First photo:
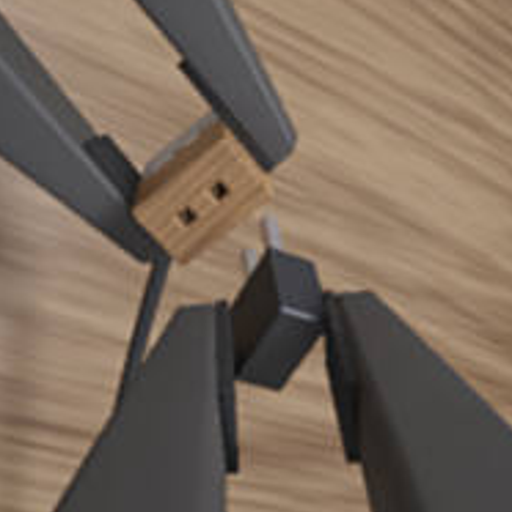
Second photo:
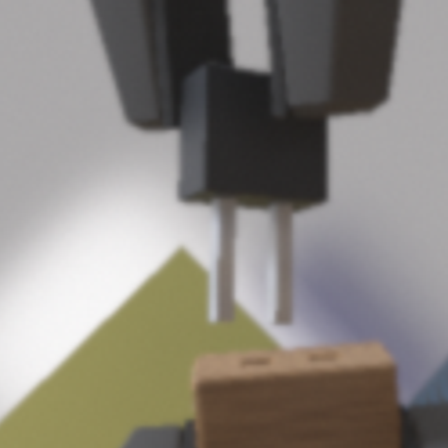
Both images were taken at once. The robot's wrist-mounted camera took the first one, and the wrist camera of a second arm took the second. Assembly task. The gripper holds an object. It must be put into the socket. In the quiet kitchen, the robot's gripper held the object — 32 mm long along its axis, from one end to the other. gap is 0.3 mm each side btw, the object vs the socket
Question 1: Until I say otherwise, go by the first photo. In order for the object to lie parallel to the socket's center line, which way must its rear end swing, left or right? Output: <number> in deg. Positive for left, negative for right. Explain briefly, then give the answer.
Leading end at (257, 236)
30 mm back along its center line: (279, 346)
If it were straight, that would be at (266, 309)
The difference has a component of 12.8 px right
At about 6.28 px/mm, that's 12.8 / 6.28 = 2.0 mm
Its rear end leans asin(2.0 / 30) = 4° that way, so its leading end points left
So: 4

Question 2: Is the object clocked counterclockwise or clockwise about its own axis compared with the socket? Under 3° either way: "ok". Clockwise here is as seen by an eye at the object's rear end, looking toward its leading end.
Counterclockwise

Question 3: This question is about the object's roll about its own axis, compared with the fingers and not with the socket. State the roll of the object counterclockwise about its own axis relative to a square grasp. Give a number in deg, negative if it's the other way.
-31

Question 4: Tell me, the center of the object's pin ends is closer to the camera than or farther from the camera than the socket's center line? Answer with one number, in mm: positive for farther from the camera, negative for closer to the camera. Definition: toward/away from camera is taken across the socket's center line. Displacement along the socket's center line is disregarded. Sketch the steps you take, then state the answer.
The first photo: leading end at (257, 236), socket at (202, 204)
The second photo: leading end at (251, 322), socket at (291, 358)
Let g be the gap along the axis, d the offset away from the first photo's camera, and s the offset to the right in the first photo
s ≈ 10.0 mm
In the first photo it looks 5.7 mm out along the axis: 0.35 g + 0.93 d - 0.08 s = 5.7
In the second photo it looks 4.9 mm out along the axis: 0.98 g + 0.15 d + 0.11 s = 4.9
Solving: g = 3.0 mm, d = 5.9 mm
So: 5.9

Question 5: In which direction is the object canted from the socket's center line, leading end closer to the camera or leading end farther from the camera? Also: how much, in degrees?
Closer, 14°

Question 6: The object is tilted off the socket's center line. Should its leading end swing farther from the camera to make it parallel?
Yes
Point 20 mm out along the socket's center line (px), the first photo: (200, 246)
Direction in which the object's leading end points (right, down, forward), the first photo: [-0.12, -0.63, 0.77]
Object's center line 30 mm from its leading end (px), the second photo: (253, 92)
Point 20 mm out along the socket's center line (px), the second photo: (278, 188)
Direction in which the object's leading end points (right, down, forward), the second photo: [-0.01, 1.00, -0.03]
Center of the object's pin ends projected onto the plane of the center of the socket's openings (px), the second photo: (253, 346)
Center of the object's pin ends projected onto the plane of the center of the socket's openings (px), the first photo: (256, 230)

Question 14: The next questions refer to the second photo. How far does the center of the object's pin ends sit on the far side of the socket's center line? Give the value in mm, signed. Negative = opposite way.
10.6

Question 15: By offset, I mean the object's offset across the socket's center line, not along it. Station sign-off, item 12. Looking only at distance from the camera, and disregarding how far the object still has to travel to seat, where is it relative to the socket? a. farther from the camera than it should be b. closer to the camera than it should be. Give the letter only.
a
